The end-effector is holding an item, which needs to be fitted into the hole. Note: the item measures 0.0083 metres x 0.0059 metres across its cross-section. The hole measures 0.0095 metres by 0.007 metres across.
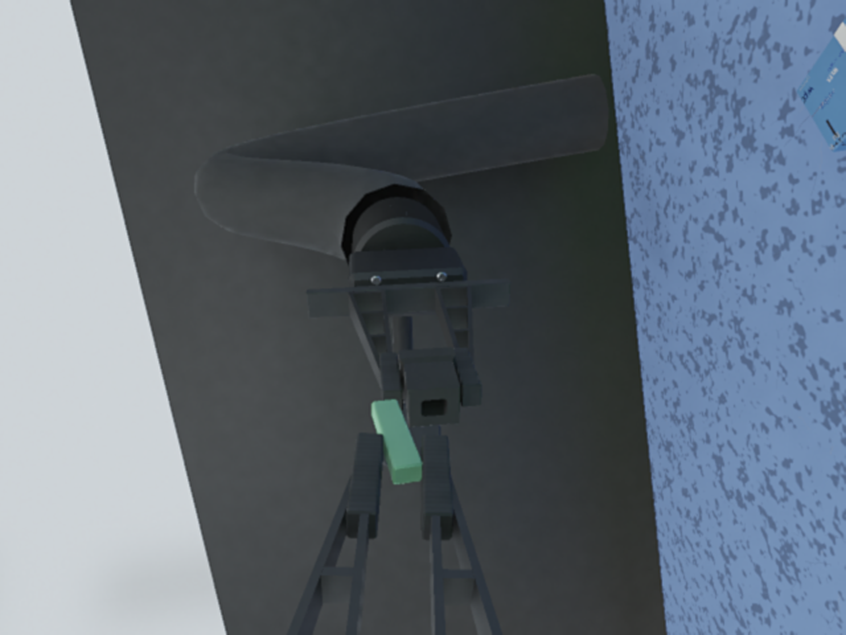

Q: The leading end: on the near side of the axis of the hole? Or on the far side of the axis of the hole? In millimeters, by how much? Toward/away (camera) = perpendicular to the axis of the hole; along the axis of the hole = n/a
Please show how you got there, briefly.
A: Leading end at [384, 407], hole at [434, 407]
Gap along the axis ≈ 9.8 mm
Pushed straight in, it lands at [383, 390]
Its miss has a component of 24.2 px to the near side
Scale that way ≈ 2.36 px/mm
Offset = 24.2 / 2.36 = 10.3 mm
Answer: 10.3 mm to the near side
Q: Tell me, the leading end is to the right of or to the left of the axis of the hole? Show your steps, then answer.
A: Leading end at [384, 407], hole at [434, 407]
Gap along the axis ≈ 9.8 mm
Pushed straight in, it lands at [383, 390]
Its miss has a component of 48.0 px left
Scale that way ≈ 2.85 px/mm
Offset = 48.0 / 2.85 = 16.8 mm
Answer: left
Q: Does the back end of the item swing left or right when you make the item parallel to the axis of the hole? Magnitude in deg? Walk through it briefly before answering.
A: Leading end at [384, 407]
30 mm back along its center line: [403, 461]
If it were straight, that would be at [388, 470]
The difference has a component of 16.2 px right
At about 3.61 px/mm, that's 16.2 / 3.61 = 4.5 mm
Its back end leans asin(4.5 / 30) = 9° that way, so its leading end points left
Answer: 9 deg left
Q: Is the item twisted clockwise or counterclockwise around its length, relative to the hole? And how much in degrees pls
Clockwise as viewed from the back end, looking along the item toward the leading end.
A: 3 deg clockwise
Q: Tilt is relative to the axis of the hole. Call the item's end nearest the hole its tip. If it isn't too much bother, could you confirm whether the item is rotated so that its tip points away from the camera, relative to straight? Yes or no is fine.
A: Yes
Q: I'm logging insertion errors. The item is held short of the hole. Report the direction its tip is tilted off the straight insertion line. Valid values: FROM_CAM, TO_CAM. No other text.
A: FROM_CAM
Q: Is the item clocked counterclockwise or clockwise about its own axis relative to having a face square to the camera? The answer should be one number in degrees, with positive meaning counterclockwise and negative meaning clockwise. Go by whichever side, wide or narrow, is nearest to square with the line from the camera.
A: -17
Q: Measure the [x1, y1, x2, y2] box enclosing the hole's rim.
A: [420, 398, 447, 416]
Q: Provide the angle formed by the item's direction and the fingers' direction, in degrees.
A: 16
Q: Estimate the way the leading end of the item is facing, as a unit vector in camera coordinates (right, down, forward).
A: [-0.24, -0.34, 0.91]
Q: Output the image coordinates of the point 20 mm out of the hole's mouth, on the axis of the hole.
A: [441, 444]
